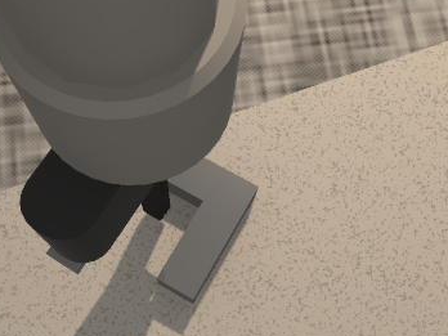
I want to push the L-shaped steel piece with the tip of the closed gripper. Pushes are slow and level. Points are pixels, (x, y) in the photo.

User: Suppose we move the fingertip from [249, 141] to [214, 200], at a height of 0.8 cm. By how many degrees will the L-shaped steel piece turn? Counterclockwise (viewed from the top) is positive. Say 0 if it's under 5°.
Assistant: 0
